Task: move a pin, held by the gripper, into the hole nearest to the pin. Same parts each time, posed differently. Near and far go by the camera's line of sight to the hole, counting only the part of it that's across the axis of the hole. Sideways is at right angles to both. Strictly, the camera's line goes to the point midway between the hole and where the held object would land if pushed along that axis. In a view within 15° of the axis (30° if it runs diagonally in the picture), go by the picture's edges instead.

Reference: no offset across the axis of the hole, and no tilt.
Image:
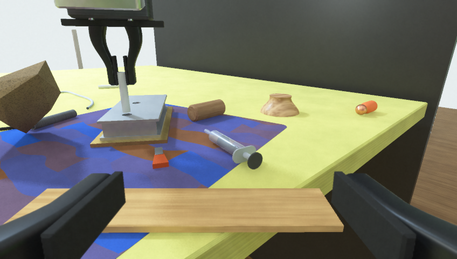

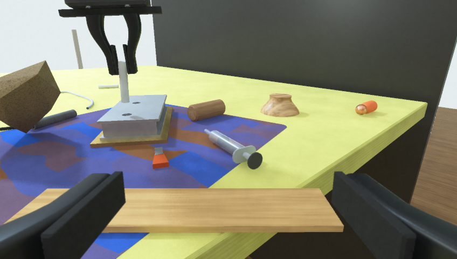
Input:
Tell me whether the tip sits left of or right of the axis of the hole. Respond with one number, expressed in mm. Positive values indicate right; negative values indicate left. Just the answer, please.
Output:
0
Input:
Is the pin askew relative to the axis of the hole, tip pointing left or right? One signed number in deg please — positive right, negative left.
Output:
-3
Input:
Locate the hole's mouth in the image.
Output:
(127, 114)
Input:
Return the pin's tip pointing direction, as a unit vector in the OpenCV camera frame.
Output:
[-0.07, 0.93, 0.35]

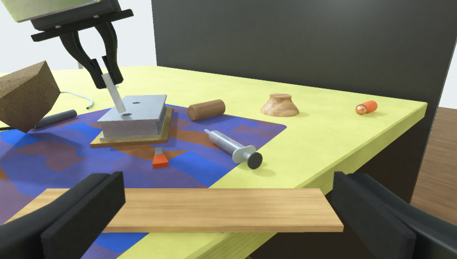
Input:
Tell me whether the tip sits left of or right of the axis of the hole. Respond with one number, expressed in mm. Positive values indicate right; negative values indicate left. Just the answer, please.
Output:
-4
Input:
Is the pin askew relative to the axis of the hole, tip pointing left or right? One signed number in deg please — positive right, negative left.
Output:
15
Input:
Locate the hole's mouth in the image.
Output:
(127, 114)
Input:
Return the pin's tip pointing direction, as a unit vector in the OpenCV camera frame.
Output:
[0.25, 0.89, 0.38]

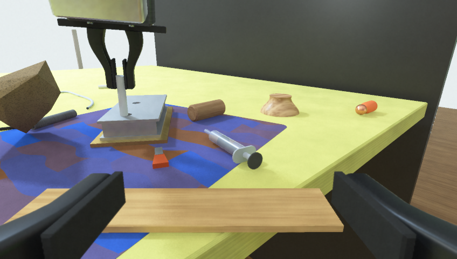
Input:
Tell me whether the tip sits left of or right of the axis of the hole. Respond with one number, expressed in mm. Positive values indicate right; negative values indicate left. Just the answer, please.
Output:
-3
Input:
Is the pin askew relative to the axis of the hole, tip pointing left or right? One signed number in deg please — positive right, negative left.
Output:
-1
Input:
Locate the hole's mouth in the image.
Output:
(127, 114)
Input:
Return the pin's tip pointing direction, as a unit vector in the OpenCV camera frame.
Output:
[-0.08, 0.90, 0.43]

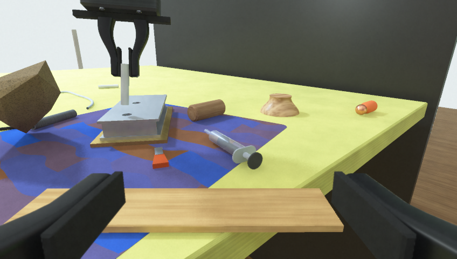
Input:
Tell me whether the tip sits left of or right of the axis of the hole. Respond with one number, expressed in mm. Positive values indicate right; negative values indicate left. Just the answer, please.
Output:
-1
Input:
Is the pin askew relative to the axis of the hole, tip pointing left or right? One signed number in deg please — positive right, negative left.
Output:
-7
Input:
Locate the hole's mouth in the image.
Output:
(127, 114)
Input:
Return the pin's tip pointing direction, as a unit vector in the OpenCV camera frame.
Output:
[-0.11, 0.96, 0.25]

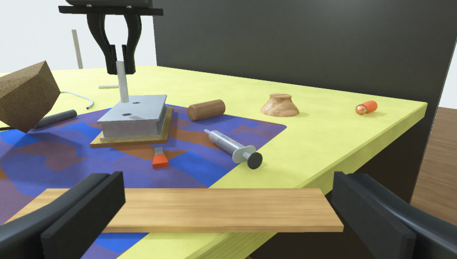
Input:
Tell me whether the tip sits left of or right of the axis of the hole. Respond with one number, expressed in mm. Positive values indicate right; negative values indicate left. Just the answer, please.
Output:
0
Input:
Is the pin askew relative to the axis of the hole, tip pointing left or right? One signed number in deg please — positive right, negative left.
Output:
-1
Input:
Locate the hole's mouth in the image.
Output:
(127, 114)
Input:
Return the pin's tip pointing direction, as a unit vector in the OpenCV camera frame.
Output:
[-0.03, 0.94, 0.34]
